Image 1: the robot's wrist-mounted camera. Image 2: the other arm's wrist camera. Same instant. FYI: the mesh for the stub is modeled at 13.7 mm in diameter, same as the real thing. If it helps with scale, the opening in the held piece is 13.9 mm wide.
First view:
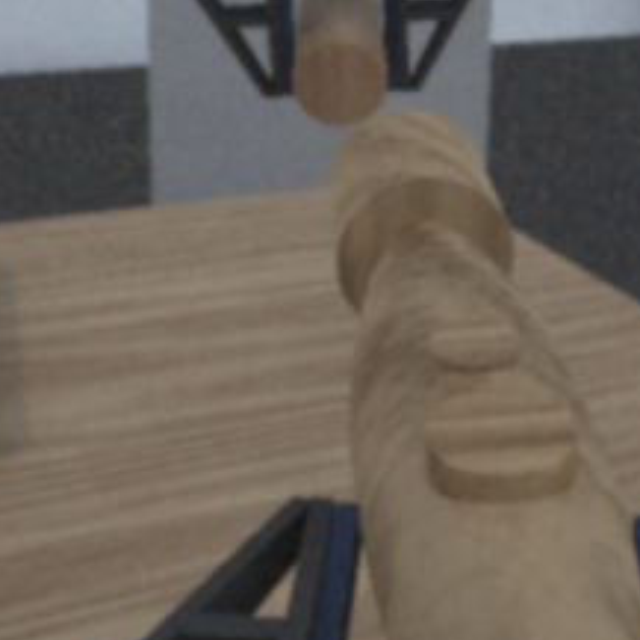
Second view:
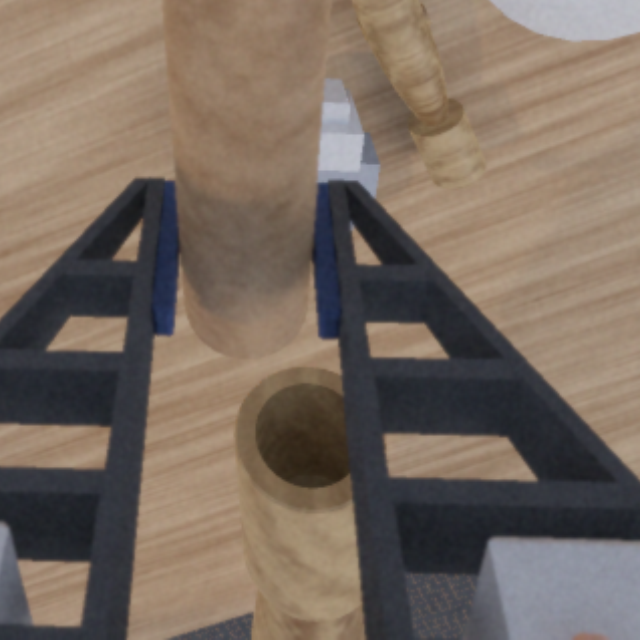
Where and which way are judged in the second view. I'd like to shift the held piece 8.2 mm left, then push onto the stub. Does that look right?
Not yet. Tilt the held piece's back end 3 degrees left and 10 degrees farther from the camera, pivoting on its leading end. Then make that move, and guide it straight on.

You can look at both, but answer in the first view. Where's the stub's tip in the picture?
(340,85)

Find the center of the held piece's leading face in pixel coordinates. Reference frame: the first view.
(405,181)

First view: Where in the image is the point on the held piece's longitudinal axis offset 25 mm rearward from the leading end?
(427,268)

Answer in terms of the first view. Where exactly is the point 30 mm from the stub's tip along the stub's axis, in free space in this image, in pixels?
(341,196)

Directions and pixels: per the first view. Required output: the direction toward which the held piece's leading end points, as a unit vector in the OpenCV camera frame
[-0.11, -0.34, 0.93]

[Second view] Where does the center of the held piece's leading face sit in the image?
(309,432)

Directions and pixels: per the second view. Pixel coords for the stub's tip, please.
(245,297)

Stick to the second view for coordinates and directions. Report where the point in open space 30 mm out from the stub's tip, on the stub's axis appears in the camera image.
(245,426)

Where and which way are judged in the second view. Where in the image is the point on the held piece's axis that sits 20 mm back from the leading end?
(311,526)

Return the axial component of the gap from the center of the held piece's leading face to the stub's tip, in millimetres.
28.9

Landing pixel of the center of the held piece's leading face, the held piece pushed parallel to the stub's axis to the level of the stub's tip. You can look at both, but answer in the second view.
(320,308)

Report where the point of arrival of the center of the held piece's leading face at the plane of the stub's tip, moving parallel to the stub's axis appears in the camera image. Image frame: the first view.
(395,76)

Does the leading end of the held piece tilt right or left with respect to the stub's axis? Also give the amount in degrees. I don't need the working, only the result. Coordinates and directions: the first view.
3 degrees left

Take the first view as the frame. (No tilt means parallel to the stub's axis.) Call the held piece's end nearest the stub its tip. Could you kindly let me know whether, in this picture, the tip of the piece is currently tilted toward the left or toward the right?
The tip is tilted toward the left.

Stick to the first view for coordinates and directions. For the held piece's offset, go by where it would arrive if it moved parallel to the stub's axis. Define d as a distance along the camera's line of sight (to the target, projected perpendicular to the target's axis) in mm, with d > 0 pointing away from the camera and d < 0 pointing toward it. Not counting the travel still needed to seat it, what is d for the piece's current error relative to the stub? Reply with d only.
-1.0

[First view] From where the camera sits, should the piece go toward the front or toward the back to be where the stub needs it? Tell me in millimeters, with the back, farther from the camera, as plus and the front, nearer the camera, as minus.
+1.0 mm
